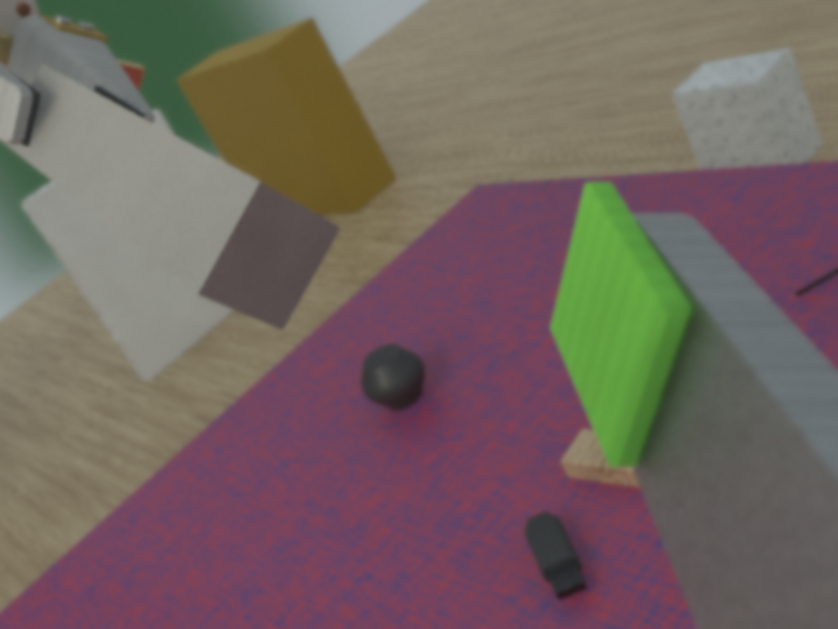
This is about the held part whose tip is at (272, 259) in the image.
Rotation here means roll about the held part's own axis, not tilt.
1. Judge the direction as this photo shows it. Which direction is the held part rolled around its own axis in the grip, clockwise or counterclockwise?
Clockwise
